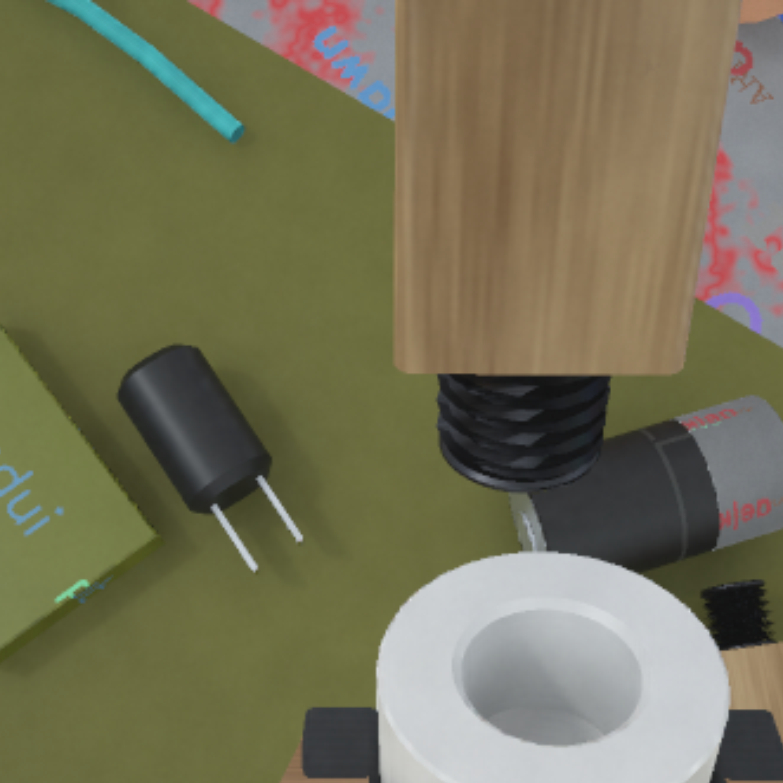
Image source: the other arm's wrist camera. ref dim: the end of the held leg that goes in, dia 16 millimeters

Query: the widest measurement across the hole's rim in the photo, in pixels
183
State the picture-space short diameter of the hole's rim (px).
134
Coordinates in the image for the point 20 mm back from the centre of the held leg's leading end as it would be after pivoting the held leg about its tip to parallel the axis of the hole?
(533, 252)
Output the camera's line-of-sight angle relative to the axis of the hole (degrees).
42.3
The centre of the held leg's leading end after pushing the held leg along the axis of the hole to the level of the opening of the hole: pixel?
(511, 548)
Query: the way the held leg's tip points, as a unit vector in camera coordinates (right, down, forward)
[0.00, 0.73, 0.68]
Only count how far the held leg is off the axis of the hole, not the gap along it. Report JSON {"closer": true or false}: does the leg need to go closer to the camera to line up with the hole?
{"closer": true}
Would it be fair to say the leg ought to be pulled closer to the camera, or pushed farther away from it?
pulled
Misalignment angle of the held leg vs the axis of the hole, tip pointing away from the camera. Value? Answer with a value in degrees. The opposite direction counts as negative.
0.0
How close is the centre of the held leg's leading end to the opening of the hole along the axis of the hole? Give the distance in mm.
13.2 mm
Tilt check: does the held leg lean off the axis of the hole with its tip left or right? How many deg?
0.0°
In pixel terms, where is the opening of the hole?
(552, 667)
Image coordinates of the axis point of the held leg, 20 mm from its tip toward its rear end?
(533, 252)
